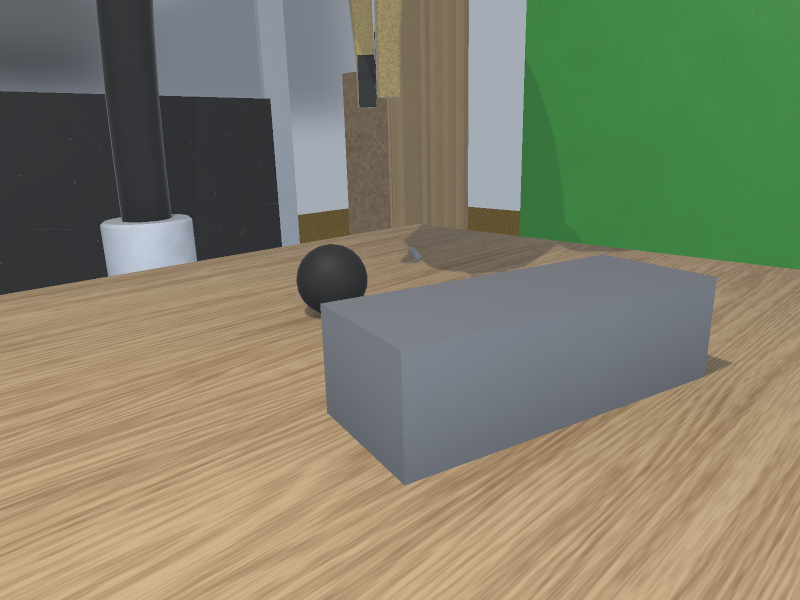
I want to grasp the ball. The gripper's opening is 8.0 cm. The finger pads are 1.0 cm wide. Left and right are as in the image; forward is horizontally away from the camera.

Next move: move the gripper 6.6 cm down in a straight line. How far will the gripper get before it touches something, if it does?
All the way
